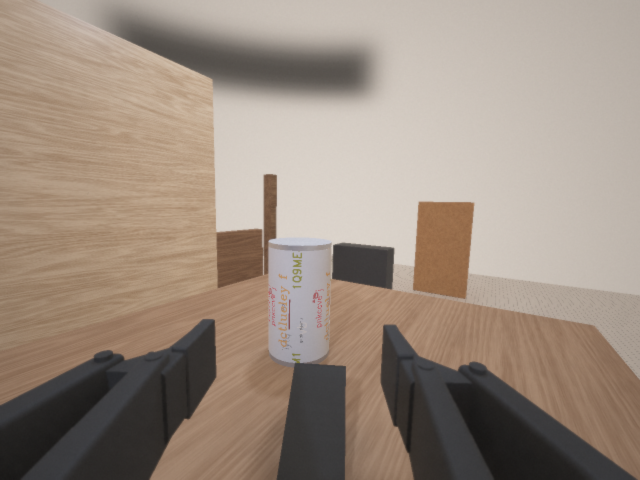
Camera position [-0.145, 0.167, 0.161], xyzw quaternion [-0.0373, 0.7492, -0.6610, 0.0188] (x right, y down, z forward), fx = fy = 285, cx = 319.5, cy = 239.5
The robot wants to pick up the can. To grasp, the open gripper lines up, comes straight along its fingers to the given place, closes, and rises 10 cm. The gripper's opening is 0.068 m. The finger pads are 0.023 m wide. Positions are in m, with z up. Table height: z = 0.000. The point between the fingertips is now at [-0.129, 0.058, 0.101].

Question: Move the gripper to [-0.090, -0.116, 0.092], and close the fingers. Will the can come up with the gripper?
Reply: No
